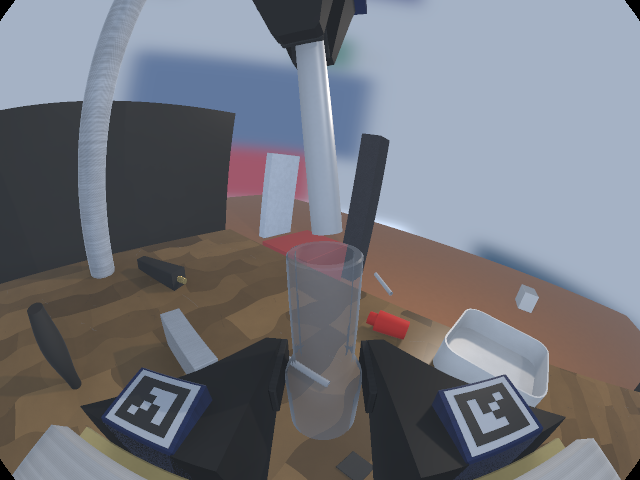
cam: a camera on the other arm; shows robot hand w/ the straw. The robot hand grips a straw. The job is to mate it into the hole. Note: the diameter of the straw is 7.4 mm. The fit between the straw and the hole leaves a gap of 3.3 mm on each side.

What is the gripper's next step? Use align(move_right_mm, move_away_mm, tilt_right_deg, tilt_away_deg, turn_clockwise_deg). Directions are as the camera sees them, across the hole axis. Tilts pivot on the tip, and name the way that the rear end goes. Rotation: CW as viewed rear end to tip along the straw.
align(-0.5, -3.6, 5, -6, 0)
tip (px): (327, 232)
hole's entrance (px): (324, 252)
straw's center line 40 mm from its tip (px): (312, 73)
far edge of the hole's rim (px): (324, 243)
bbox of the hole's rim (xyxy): [294, 243, 354, 265]
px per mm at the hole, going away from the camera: 1.6
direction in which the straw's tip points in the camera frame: [0.09, 0.97, 0.21]
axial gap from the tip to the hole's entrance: 4.0 mm
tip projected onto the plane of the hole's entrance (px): (327, 247)
